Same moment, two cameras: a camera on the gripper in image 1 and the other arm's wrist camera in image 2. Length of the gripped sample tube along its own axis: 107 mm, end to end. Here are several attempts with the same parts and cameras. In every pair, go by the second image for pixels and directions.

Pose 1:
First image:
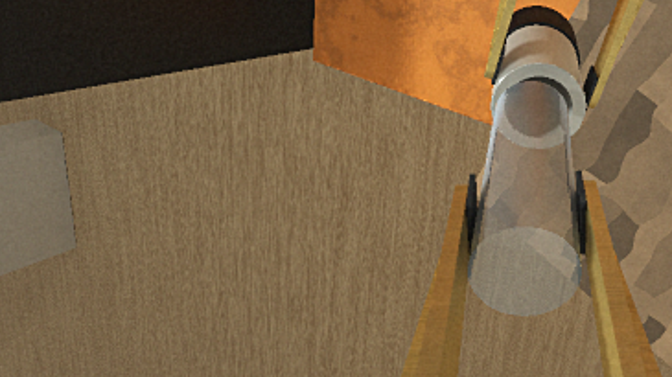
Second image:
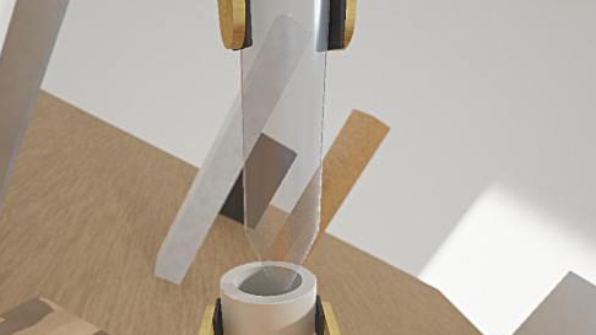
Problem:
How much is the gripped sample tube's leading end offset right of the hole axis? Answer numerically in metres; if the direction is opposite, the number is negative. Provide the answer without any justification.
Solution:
0.005
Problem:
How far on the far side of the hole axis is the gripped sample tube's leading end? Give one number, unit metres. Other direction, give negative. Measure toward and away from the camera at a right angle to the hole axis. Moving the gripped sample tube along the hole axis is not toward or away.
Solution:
-0.007
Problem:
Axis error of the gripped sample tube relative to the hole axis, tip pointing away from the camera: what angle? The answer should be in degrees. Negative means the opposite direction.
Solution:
-1
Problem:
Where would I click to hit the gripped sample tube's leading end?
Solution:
(281, 287)
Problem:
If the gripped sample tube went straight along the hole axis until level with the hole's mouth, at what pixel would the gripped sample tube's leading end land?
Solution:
(281, 287)

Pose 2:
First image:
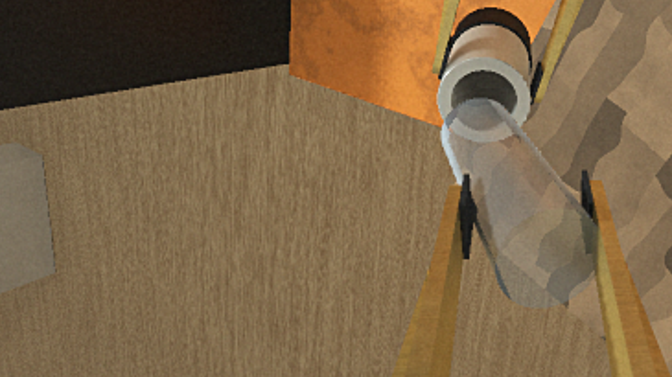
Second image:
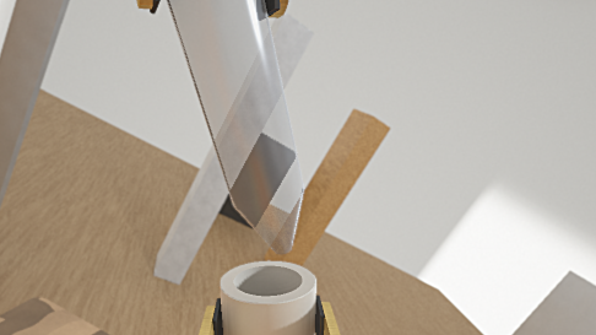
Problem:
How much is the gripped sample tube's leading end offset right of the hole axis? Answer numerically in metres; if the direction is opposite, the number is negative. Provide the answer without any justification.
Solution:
0.006
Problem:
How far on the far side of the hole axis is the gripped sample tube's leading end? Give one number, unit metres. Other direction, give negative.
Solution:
0.002
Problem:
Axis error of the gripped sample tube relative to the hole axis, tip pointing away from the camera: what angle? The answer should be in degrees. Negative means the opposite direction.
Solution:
9
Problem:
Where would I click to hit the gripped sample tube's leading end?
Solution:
(283, 249)
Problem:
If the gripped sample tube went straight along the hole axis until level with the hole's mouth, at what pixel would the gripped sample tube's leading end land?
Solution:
(283, 277)

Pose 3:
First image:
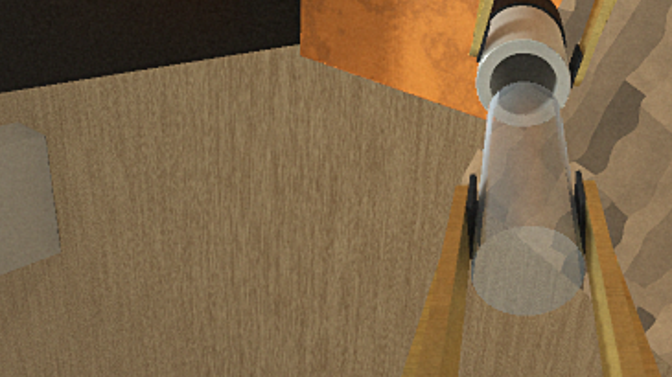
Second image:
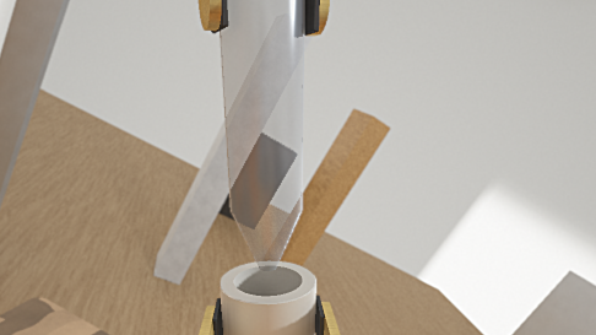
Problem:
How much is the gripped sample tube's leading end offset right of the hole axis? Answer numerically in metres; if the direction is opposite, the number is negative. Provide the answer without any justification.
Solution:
0.000
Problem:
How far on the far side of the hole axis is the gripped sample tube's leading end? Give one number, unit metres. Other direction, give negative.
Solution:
0.000
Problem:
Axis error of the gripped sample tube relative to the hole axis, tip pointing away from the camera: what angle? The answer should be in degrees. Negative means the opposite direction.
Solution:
0
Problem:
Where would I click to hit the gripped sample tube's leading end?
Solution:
(267, 267)
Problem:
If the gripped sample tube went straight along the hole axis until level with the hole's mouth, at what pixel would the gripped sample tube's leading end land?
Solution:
(268, 279)
